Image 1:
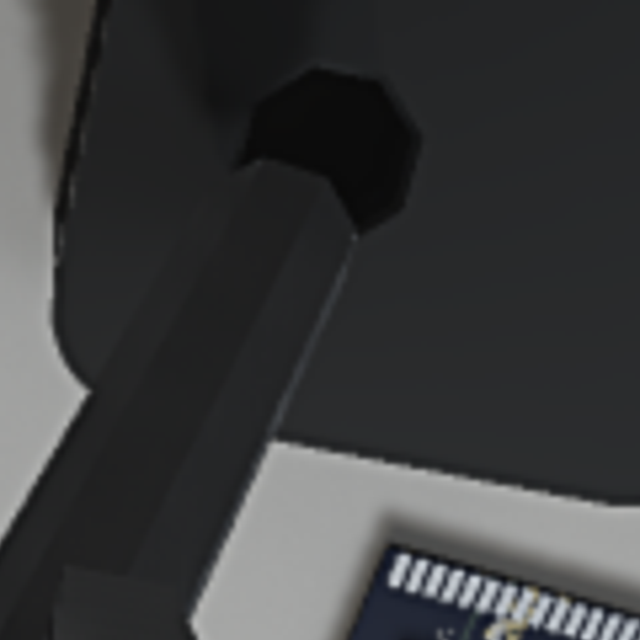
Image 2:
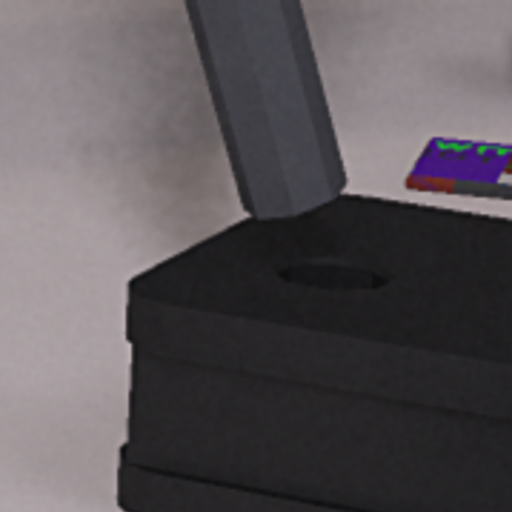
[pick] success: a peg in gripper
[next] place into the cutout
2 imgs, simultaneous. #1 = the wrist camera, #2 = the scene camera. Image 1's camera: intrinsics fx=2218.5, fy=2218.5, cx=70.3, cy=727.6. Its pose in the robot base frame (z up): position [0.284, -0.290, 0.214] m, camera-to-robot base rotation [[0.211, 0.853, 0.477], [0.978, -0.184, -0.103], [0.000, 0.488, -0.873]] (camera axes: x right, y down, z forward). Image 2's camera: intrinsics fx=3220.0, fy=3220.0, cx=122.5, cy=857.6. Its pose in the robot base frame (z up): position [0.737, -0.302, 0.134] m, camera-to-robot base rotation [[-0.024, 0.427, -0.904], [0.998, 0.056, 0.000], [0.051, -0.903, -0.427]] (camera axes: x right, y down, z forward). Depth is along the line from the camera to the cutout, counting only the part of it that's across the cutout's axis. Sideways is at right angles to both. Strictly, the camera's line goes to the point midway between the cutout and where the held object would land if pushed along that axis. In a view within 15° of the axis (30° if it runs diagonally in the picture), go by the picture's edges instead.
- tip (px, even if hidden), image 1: (277, 233)
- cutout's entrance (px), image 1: (326, 156)
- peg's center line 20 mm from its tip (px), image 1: (216, 351)
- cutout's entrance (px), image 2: (332, 273)
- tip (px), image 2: (296, 200)
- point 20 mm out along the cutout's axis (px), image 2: (345, 114)
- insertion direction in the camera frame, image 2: [-0.05, 0.90, 0.43]
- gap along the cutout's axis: 10 mm
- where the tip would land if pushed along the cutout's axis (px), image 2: (290, 276)
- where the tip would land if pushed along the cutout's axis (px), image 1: (268, 200)
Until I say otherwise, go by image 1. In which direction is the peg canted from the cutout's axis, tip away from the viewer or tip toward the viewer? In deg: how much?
3 deg toward
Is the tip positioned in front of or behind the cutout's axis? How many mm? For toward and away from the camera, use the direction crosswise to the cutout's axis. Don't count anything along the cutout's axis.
2 mm behind
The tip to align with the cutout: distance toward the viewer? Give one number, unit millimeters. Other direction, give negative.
+2
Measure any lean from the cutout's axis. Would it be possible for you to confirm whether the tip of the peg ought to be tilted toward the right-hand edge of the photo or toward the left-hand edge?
It ought to be tilted toward the left-hand edge.
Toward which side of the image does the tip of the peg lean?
Right
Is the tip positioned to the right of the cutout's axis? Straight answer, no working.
no
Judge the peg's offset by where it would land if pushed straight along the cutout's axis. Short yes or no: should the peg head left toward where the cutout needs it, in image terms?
No
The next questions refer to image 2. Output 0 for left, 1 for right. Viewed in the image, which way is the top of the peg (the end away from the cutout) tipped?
0
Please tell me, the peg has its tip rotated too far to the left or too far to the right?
Too far to the right.
